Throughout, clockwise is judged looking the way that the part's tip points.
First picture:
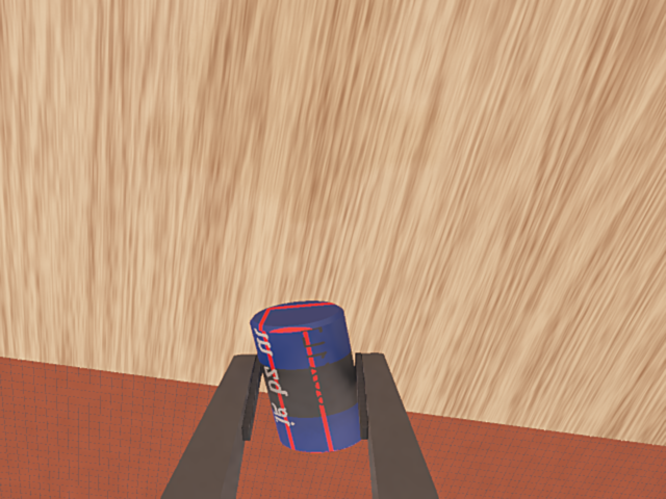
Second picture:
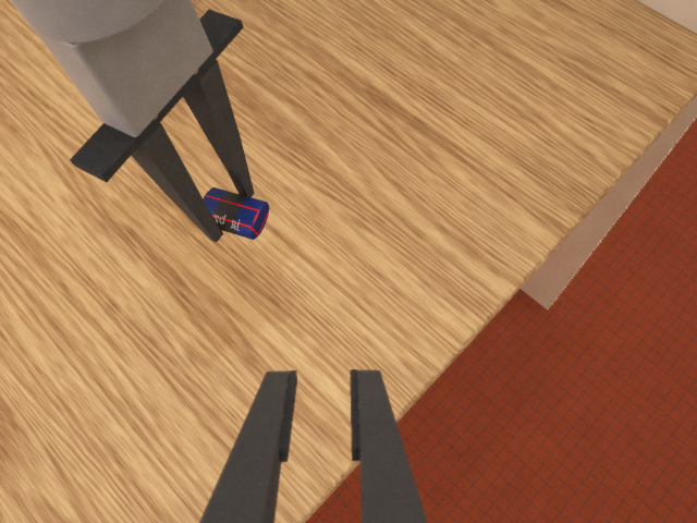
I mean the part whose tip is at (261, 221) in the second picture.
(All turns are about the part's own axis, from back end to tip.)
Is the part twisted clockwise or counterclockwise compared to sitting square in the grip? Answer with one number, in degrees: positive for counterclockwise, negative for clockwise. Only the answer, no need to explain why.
-9

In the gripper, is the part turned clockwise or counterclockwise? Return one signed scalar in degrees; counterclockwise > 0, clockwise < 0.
-9
